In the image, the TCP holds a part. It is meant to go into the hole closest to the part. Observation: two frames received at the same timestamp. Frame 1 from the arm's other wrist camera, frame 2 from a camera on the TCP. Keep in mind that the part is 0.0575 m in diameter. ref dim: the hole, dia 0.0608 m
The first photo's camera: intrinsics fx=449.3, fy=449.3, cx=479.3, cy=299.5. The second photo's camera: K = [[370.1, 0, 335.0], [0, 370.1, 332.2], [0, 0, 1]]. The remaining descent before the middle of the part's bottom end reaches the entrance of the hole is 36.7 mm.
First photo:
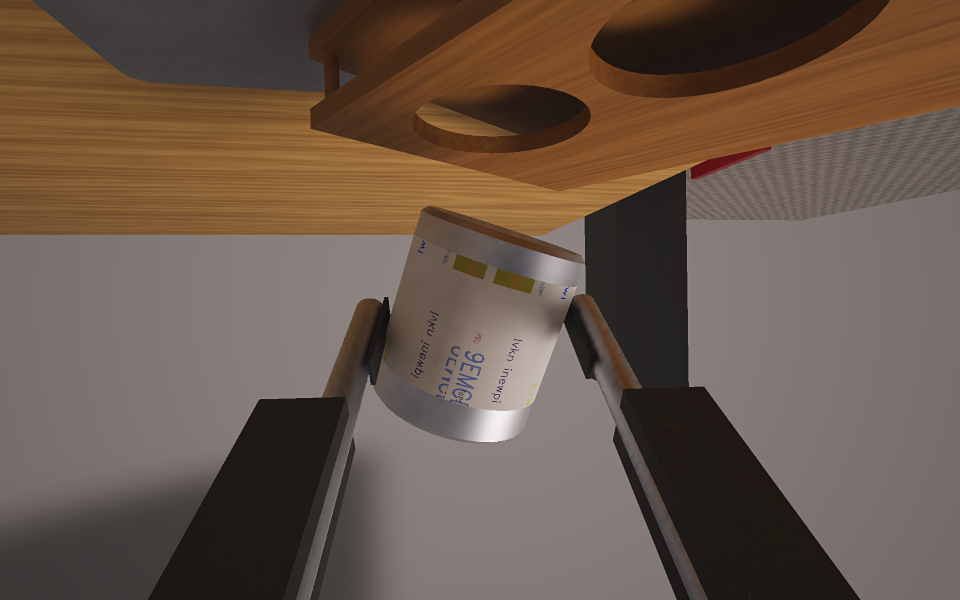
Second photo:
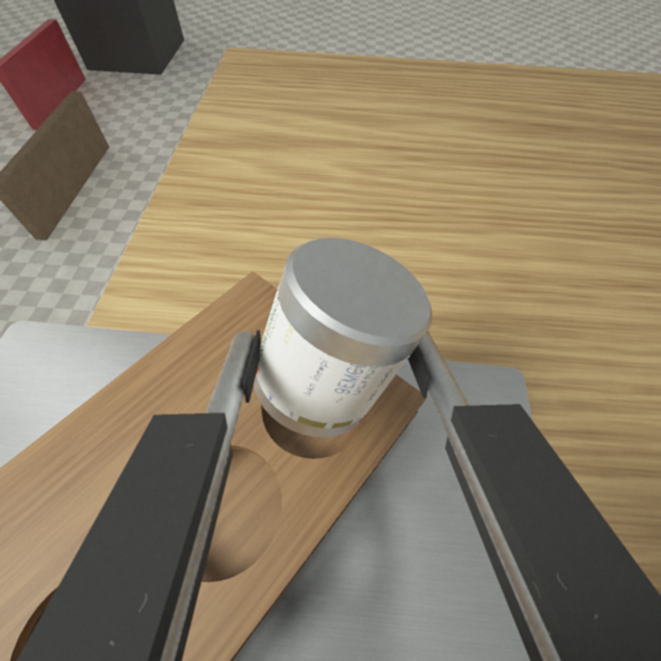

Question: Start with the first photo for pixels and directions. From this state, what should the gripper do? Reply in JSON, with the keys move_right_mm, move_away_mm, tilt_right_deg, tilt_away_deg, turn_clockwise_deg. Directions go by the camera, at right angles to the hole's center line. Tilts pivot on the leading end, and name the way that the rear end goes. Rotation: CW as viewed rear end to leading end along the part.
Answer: {"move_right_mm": -0.9, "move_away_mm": 3.9, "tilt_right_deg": 20, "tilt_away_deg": -10, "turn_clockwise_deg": 0}
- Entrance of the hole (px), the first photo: (500, 125)
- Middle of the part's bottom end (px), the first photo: (505, 230)
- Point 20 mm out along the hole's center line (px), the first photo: (501, 183)
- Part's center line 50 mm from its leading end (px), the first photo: (460, 364)
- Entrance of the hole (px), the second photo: (314, 404)
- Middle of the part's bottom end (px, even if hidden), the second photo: (312, 384)
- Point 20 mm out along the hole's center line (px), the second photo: (314, 390)
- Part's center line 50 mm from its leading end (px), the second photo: (349, 310)
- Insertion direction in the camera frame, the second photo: [-0.03, 0.53, 0.85]
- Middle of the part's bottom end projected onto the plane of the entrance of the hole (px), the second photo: (314, 410)
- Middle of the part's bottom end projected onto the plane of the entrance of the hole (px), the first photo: (503, 121)
